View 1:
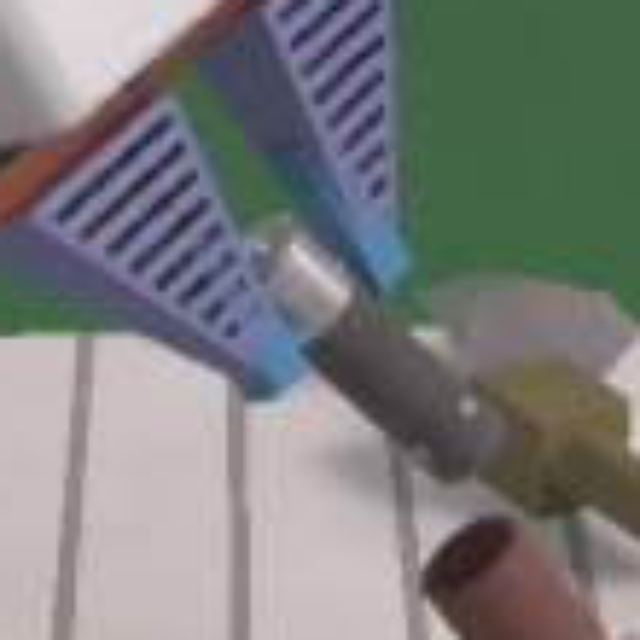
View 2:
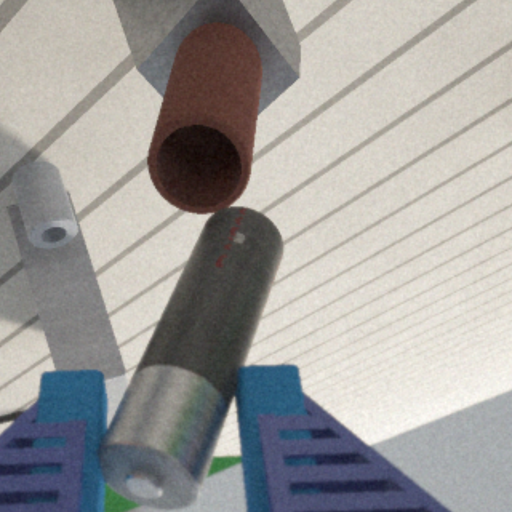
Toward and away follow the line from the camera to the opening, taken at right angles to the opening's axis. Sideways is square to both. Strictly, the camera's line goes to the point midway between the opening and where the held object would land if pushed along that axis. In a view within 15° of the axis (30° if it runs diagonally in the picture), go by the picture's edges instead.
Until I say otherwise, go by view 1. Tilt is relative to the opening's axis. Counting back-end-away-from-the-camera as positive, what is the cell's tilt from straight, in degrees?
-6 degrees
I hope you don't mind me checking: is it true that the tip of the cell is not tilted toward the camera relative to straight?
Yes
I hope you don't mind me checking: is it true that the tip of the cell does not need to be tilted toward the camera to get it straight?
No
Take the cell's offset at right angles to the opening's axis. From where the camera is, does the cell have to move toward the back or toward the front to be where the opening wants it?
front
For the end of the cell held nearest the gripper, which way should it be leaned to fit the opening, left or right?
right
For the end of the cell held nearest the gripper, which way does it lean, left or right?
left
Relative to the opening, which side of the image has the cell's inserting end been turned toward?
Right
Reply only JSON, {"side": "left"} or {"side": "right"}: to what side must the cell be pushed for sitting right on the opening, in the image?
{"side": "left"}
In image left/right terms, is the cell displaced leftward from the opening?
No
